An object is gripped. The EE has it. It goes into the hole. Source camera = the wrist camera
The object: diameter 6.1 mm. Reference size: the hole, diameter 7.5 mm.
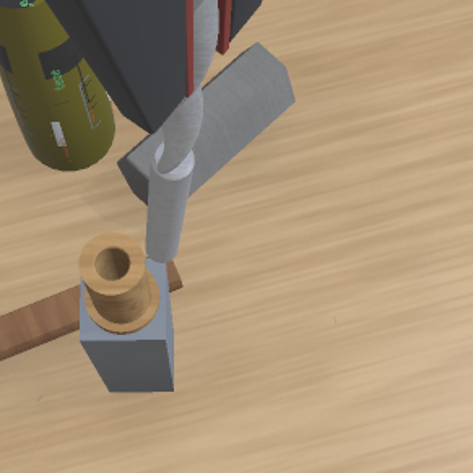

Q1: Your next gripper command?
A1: Swing the object's upper end 5° left and 4° farther from the camera, pivoting on its bottom. Shift the object 10.4 mm left and 7.5 mm farther from the camera. Then slide it straight in.
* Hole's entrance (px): [111, 263]
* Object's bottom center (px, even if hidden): [161, 248]
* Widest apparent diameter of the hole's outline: 35 px
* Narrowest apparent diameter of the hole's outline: 33 px
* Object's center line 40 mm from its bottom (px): [175, 138]
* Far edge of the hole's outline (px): [108, 247]
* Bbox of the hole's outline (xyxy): [94, 247, 128, 279]
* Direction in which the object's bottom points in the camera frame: [-0.08, 0.13, 0.99]
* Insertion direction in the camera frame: [0.02, 0.18, 0.98]
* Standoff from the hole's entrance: 19.5 mm
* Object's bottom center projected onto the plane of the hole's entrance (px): [166, 285]
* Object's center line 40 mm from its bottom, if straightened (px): [146, 124]
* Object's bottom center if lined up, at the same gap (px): [99, 223]
